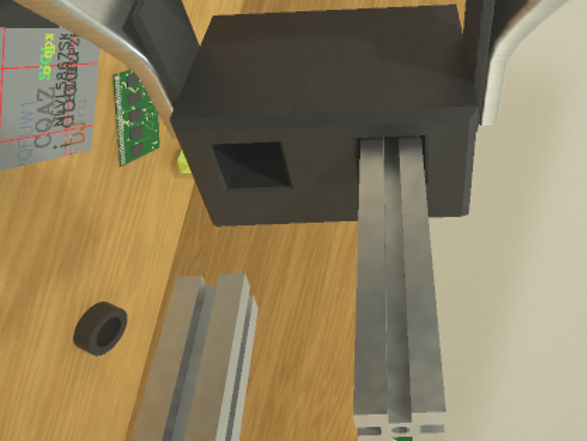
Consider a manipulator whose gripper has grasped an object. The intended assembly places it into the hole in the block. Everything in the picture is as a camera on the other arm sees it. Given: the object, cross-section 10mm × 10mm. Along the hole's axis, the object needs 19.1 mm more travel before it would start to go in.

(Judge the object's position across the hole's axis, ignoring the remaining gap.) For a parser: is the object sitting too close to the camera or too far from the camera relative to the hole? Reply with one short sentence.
It is too far from the camera.
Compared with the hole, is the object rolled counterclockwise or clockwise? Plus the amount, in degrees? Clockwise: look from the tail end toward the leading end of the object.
0 deg
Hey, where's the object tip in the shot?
(219, 293)
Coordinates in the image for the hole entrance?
(251, 168)
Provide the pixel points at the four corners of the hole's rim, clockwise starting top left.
(210, 146), (278, 143), (289, 188), (226, 191)
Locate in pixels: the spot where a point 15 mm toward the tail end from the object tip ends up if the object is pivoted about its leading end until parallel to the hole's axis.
(194, 398)
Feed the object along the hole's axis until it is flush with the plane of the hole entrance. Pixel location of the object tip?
(242, 195)
